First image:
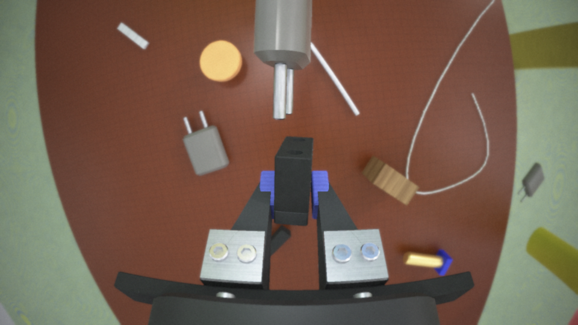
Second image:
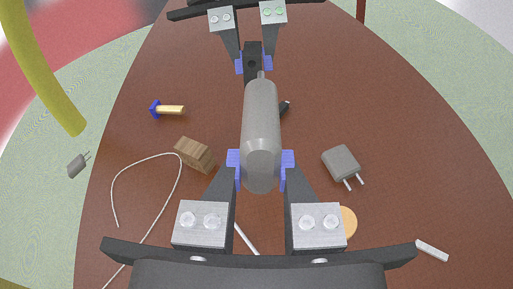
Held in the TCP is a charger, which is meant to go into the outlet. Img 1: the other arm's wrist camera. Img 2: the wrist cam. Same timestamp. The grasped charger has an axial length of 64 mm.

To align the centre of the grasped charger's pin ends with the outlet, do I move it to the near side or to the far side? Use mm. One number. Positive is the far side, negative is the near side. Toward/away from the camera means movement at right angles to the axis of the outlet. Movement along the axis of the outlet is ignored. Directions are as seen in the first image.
-1.1
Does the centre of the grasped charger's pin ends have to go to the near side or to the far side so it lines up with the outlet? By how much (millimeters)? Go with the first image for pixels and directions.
1.1 mm to the near side
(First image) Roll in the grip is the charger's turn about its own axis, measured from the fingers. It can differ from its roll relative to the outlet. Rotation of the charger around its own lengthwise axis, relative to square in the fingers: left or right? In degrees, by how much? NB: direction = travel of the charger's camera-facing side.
0°
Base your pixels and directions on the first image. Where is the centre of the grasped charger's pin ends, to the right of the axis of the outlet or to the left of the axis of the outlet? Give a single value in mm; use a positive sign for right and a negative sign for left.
-5.3
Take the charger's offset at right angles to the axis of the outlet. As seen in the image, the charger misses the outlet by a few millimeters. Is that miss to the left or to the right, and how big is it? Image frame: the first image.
To the left, 5.3 mm
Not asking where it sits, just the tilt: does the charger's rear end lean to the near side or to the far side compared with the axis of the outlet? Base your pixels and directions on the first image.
Far side
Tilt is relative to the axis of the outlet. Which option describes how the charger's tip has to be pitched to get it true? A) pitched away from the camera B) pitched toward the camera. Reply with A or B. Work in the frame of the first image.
A
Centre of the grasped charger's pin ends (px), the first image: x=283, y=116
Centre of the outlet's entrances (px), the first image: x=296, y=145
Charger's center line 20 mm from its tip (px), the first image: x=285, y=62
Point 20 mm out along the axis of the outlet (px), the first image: x=299, y=91
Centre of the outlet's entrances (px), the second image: x=252, y=76
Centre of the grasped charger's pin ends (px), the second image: x=260, y=86
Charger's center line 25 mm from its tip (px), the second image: x=260, y=113
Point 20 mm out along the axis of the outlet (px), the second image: x=251, y=94
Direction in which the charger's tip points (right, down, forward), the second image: [0.02, -0.76, 0.65]
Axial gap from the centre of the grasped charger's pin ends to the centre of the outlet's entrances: 10.5 mm
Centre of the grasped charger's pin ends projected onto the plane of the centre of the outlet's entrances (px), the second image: x=260, y=77
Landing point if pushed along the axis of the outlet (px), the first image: x=282, y=144
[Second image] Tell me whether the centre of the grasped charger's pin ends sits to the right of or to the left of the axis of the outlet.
Right
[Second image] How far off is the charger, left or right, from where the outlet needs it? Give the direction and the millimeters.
5.4 mm right
